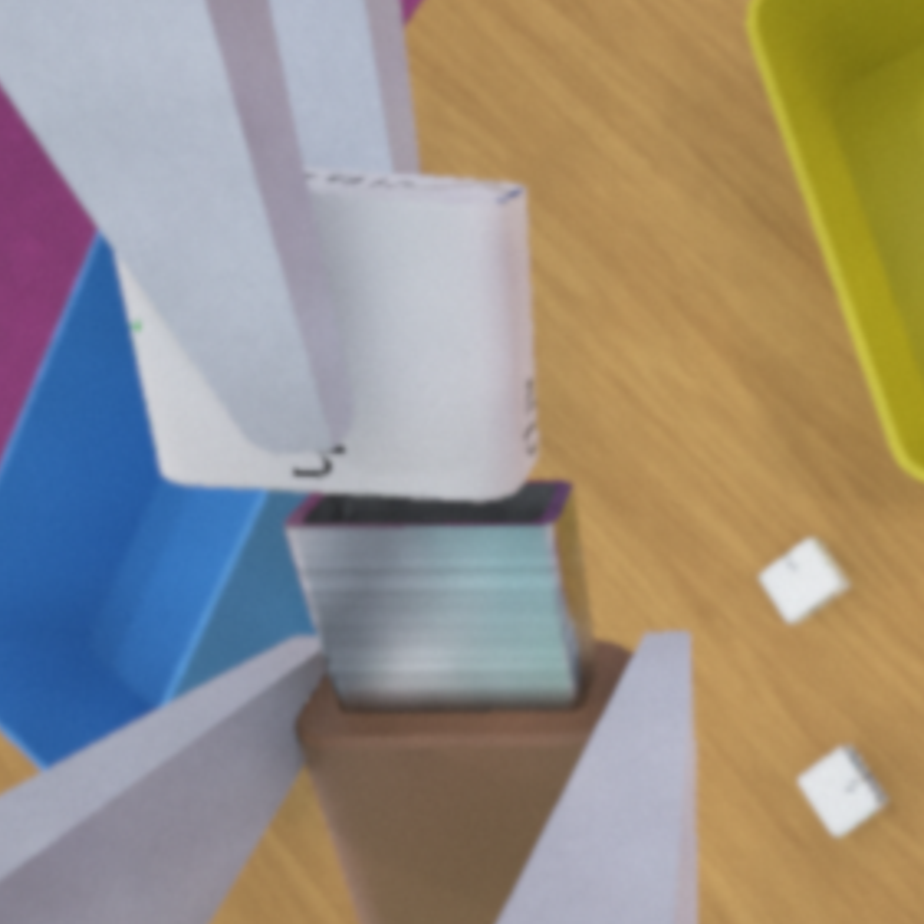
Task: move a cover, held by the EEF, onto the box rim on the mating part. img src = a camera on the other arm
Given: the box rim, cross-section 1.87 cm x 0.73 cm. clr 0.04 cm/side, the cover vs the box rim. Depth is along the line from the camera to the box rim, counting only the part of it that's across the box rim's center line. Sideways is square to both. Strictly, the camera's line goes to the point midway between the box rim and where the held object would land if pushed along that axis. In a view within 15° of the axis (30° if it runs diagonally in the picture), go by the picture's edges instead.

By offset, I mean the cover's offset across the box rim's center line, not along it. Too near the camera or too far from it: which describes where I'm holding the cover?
Too near the camera.
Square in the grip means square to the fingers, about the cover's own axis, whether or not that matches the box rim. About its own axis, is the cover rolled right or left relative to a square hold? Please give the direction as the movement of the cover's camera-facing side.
Right
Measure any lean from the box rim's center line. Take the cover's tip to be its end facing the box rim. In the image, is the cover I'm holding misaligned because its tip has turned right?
No
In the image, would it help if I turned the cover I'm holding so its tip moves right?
Yes
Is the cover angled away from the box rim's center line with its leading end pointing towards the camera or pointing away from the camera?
Towards
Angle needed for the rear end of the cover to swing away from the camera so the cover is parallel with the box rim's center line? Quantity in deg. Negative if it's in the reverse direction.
-2
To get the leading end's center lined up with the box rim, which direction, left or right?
Right
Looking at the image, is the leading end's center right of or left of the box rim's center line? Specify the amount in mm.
Left, 4.0 mm
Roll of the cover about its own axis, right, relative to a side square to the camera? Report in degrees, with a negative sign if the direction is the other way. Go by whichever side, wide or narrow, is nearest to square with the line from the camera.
-20
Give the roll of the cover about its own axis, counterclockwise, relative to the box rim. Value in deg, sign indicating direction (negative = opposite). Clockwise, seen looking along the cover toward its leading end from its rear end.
2
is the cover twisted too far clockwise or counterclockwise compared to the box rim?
counterclockwise
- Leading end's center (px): (360, 465)
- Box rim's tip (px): (433, 503)
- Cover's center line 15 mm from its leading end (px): (330, 225)
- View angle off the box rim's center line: 66 degrees
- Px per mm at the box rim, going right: 15.0
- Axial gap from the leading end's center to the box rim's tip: 4.5 mm
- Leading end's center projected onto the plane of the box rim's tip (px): (376, 527)
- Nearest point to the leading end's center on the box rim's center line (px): (420, 443)
